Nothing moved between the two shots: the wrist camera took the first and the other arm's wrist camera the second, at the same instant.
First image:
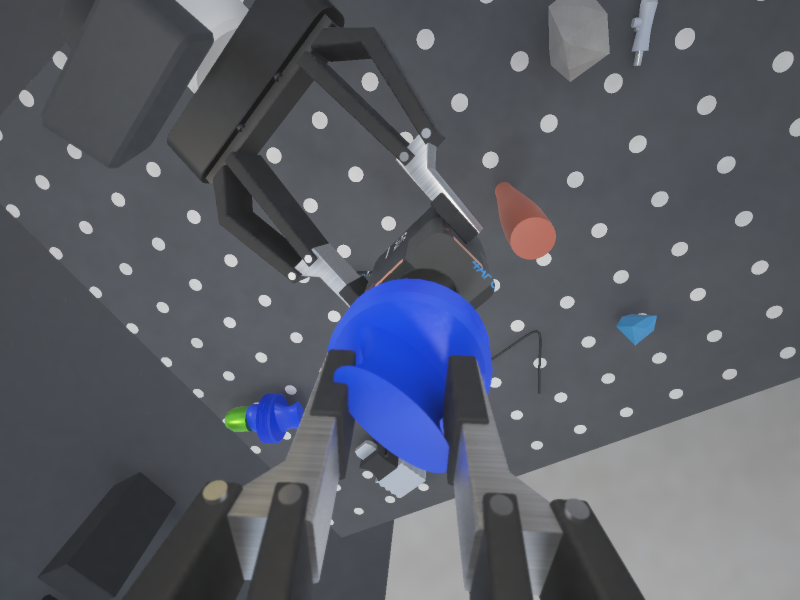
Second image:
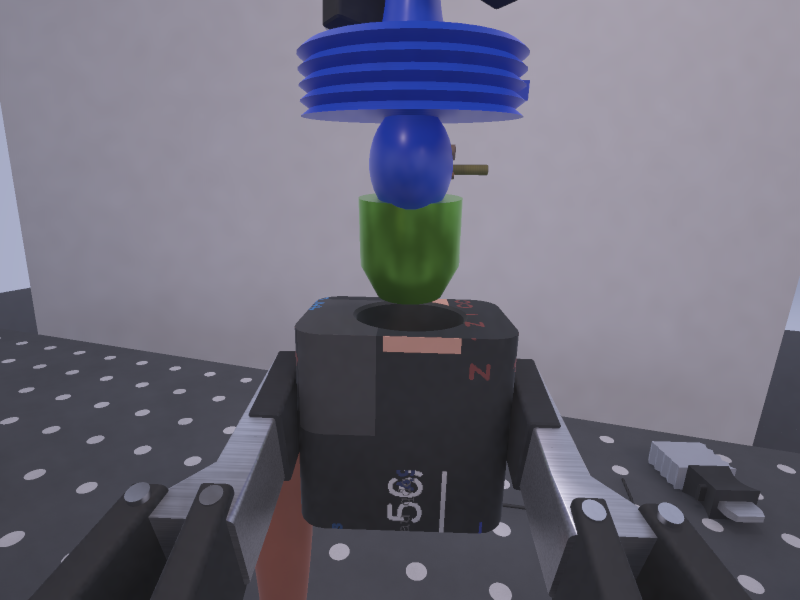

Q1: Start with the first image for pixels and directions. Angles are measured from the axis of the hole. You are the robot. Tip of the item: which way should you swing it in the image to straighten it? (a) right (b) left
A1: b

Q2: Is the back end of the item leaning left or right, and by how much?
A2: Left, 4°

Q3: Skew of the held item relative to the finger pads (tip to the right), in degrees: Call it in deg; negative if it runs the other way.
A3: 7

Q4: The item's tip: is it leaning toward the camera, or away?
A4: away

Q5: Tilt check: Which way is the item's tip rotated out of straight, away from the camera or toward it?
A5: The tip is rotated 5° away from the camera.

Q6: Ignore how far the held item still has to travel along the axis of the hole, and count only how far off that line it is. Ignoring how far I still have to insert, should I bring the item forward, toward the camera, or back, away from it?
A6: I should bring it back.

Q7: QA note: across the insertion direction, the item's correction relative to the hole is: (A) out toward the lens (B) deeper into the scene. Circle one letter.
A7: B
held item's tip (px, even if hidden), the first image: [424, 305]
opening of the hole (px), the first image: [424, 300]
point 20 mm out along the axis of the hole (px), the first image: [423, 319]
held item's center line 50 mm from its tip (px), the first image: [412, 352]
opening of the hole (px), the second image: [410, 313]
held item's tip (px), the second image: [409, 293]
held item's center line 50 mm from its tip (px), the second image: [411, 116]
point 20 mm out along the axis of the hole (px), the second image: [412, 250]
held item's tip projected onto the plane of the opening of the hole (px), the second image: [408, 314]
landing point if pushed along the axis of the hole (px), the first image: [424, 299]

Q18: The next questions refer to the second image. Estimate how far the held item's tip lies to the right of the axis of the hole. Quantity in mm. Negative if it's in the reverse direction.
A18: -1

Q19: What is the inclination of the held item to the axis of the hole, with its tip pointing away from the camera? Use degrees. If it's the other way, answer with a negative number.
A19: 7

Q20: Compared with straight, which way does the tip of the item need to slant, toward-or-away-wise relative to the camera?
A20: Toward the camera
